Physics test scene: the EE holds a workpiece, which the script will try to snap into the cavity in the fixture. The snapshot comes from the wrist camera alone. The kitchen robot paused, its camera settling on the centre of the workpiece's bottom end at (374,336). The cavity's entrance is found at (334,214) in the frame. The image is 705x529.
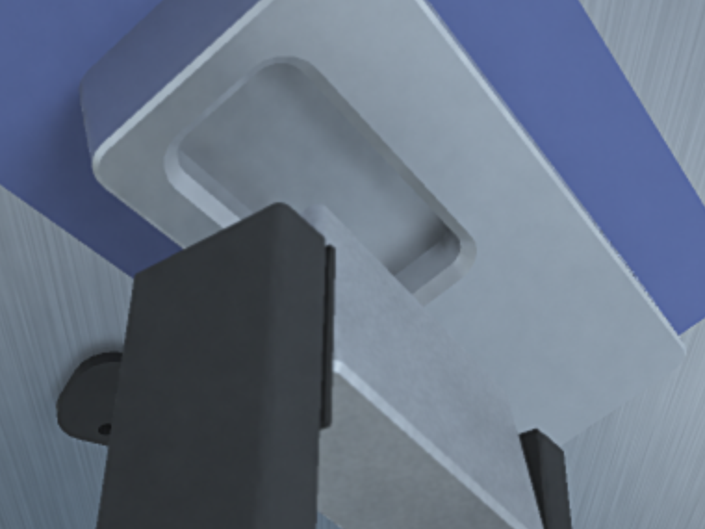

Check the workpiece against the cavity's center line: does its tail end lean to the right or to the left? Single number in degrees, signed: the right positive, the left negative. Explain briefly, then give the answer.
Leading end at (374,336)
20 mm back along its center line: (390,446)
If it were straight, that would be at (421,447)
The difference has a component of 27.6 px to the left
At about 8.48 px/mm, that's 27.6 / 8.48 = 3.3 mm
Its tail end leans asin(3.3 / 20) = 9° that way, so its leading end points to the right
So: -9

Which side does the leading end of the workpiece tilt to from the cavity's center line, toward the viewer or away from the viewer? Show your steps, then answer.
Leading end at (374,336)
20 mm back along its center line: (390,446)
If it were straight, that would be at (421,447)
The difference has a component of 10.3 px toward the viewer
At about 5.27 px/mm, that's 10.3 / 5.27 = 2.0 mm
Its tail end leans asin(2.0 / 20) = 6° that way, so its leading end points away from the viewer
So: Away

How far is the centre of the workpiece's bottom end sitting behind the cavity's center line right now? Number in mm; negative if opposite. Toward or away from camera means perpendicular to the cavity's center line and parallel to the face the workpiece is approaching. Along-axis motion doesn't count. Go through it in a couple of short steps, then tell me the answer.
Leading end at (374,336), cavity at (334,214)
Gap along the axis ≈ 25.7 mm
Pushed straight in, it lands at (326,221)
Its miss has a component of 2.9 px away from the viewer
Scale that way ≈ 5.42 px/mm
Offset = 2.9 / 5.42 = 0.5 mm
So: 0.5

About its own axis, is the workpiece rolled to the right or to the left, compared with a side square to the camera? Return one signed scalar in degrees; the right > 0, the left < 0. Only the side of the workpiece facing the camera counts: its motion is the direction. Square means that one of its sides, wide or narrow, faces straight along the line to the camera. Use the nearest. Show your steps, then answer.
Across its leading end, its midline runs from (331,363) to (419,307)
Square to the camera, that would run from (320,343) to (429,328)
So it's rolled about 31° to the left
So: -31

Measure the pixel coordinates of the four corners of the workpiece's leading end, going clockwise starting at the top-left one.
(226,269), (317,203), (503,394), (420,442)

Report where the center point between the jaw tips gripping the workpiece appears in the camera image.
(376,376)

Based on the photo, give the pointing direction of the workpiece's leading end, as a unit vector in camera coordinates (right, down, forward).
[-0.09, -0.70, 0.71]

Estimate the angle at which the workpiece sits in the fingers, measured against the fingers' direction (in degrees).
15°

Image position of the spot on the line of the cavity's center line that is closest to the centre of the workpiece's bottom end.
(383,329)
